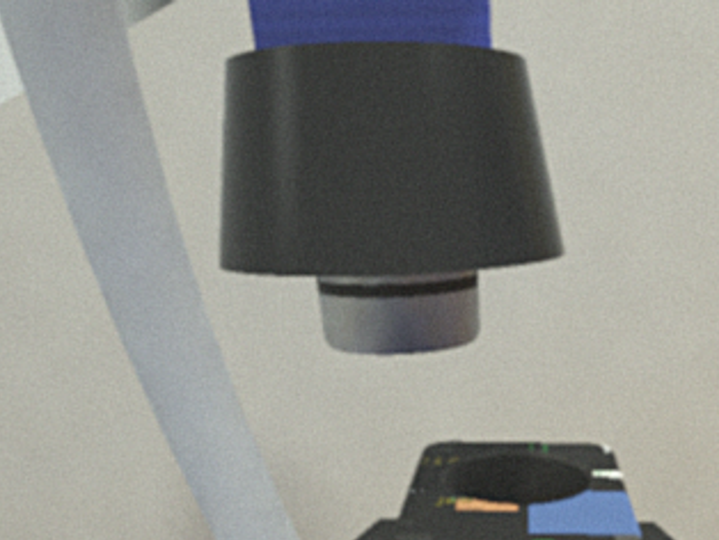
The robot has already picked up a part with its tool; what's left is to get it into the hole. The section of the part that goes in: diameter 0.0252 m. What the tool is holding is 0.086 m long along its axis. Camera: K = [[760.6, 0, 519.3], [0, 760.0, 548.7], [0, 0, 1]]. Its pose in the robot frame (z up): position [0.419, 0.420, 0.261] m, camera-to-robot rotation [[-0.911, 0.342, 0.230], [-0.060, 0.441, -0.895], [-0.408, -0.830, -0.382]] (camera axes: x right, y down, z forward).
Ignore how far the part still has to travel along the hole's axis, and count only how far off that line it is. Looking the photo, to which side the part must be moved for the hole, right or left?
Right
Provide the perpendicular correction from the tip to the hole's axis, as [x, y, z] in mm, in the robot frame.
[-17.1, -0.8, -7.9]
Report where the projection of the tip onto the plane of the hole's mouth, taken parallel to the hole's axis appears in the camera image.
[410, 472]
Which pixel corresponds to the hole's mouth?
[517, 475]
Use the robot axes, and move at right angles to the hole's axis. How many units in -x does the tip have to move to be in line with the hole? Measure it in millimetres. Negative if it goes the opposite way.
17.1
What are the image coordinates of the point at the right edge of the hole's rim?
[589, 474]
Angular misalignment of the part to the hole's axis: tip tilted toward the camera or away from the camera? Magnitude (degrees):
0 degrees
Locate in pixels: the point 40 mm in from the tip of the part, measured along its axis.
[378, 48]
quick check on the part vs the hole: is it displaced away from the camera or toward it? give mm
away from the camera, 1.7 mm
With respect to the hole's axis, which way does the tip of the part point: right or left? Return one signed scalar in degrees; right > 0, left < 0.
2
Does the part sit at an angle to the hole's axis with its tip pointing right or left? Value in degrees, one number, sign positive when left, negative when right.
-2
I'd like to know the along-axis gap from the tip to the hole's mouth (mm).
23.1 mm
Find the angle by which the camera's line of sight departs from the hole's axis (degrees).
69 degrees
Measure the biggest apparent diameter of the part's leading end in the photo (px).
147 px
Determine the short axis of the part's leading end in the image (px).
28 px
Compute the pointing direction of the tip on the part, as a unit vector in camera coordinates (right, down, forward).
[0.02, 0.90, 0.44]
